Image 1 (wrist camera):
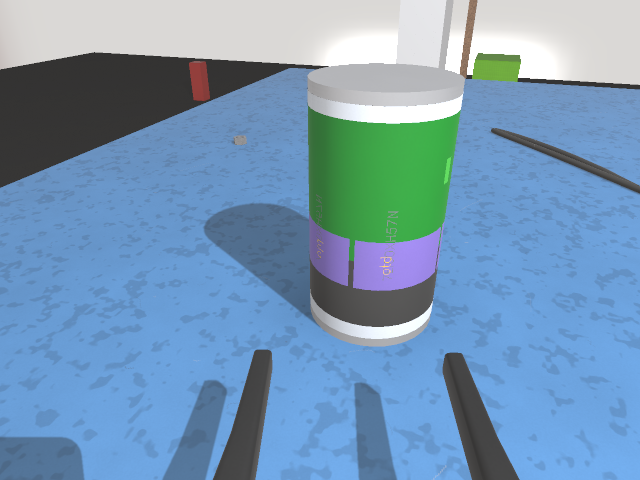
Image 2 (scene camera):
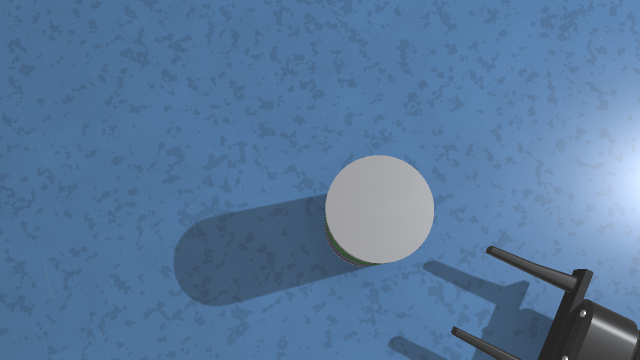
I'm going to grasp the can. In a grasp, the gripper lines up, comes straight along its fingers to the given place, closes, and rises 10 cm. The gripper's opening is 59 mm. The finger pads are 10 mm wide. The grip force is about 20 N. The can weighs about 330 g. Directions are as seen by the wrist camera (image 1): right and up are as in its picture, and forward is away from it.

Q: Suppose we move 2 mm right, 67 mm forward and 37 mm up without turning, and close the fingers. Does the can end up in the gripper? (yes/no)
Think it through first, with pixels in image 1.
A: Open fingertips: (290, 247) and (411, 249)
Their height above the table: 43 mm
Way in: a finger hits the can at (417, 261).
Answer: no
